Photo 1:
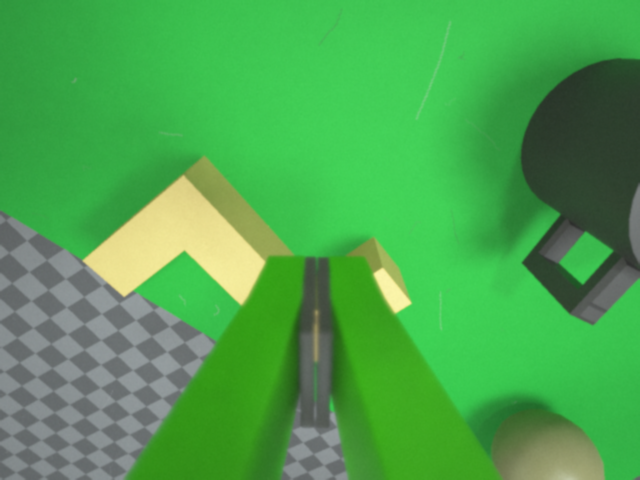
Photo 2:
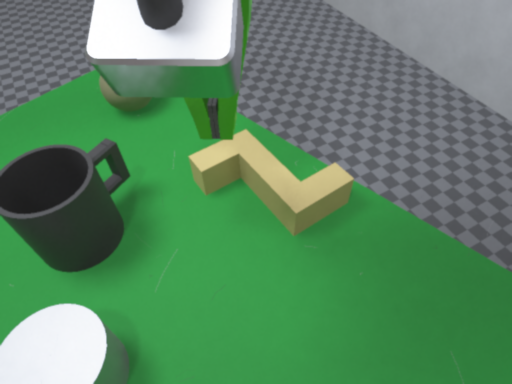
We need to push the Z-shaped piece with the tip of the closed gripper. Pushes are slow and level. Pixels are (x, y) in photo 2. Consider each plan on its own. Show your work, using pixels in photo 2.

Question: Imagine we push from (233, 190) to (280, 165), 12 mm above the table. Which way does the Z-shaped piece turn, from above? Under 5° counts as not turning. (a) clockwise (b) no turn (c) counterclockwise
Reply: Center of mass: (268, 179)
Looking along the push, its line passes 11 mm left of the center of mass.
Pushing on the left turns it clockwise.
Answer: a

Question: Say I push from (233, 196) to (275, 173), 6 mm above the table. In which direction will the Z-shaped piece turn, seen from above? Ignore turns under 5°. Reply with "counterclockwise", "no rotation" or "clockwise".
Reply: Center of mass: (268, 179)
Looking along the push, its line passes 10 mm left of the center of mass.
Pushing on the left turns it clockwise.
Answer: clockwise
